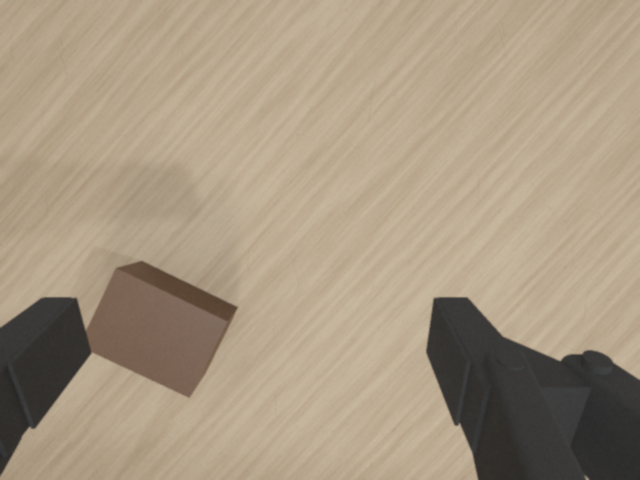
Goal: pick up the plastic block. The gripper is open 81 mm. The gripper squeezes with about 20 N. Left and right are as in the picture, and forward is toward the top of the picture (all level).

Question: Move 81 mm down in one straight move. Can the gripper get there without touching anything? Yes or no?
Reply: Yes

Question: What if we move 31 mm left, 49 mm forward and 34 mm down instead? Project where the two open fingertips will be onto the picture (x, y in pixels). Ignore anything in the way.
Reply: [39, 139] and [303, 141]

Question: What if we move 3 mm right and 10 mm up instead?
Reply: [71, 338] and [453, 337]

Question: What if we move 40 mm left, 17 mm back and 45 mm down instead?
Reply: [41, 338] and [276, 338]

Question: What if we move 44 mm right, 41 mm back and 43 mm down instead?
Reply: [284, 406] and [515, 405]

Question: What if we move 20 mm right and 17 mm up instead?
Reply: [139, 349] and [551, 347]

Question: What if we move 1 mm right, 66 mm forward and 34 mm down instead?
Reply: [142, 83] and [406, 86]
